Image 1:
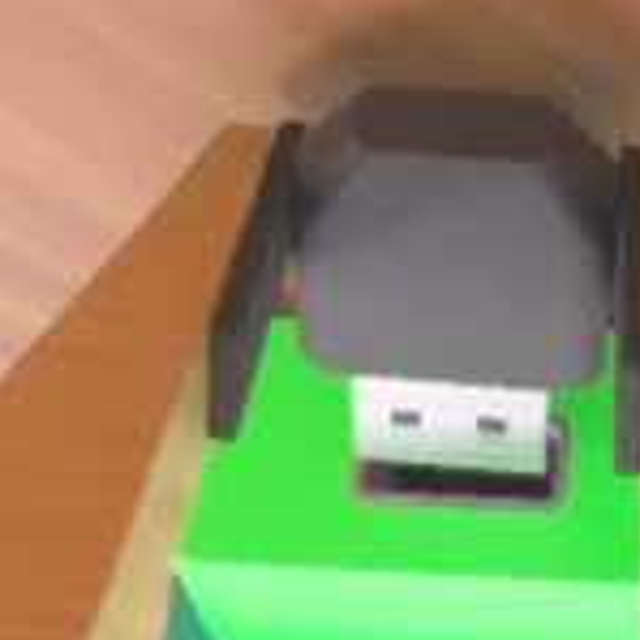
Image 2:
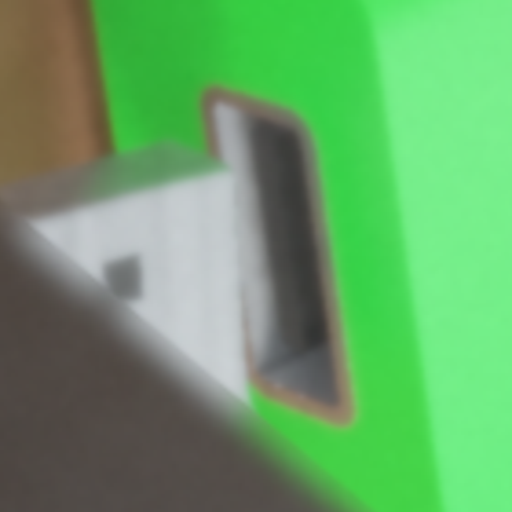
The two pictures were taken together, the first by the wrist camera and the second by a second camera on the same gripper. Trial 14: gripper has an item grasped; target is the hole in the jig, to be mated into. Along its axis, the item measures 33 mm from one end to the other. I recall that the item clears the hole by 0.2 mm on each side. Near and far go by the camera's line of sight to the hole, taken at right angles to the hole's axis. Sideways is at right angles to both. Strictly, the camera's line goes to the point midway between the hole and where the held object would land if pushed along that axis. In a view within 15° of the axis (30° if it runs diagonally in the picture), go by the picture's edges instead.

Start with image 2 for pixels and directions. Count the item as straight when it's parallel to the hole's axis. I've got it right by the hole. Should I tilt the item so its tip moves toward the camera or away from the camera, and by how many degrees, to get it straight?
Tip away from the camera, 2°
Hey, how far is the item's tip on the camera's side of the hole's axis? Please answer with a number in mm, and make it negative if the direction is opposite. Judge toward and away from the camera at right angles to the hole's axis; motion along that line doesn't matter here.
0
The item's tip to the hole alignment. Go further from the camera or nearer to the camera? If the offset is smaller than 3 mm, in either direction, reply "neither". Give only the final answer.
neither
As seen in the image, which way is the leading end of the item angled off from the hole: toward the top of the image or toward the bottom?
bottom
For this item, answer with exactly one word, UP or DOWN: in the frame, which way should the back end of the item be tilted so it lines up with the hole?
DOWN
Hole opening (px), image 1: (459, 459)
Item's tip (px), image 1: (451, 435)
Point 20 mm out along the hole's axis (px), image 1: (419, 321)
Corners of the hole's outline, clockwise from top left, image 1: (368, 418), (558, 426), (553, 501), (360, 492)
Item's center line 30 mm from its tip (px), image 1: (455, 159)
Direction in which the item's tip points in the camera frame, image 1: [0.01, 0.71, 0.70]
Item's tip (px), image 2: (212, 292)
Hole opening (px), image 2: (278, 255)
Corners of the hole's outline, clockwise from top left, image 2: (213, 101), (300, 129), (342, 411), (256, 376)
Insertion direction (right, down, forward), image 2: [0.81, -0.30, 0.50]
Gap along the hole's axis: 4 mm
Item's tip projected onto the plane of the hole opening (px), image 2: (277, 257)
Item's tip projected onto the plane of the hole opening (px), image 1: (458, 458)
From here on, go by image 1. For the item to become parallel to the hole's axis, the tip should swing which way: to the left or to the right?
Right
